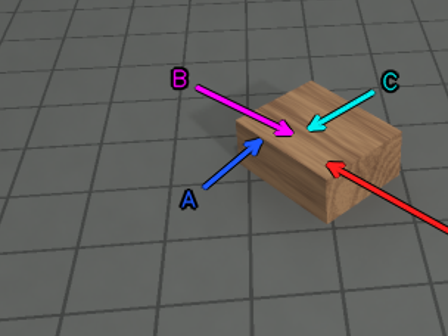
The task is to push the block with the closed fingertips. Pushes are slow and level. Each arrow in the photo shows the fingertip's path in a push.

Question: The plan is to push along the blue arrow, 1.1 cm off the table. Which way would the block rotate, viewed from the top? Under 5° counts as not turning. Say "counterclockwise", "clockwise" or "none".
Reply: clockwise
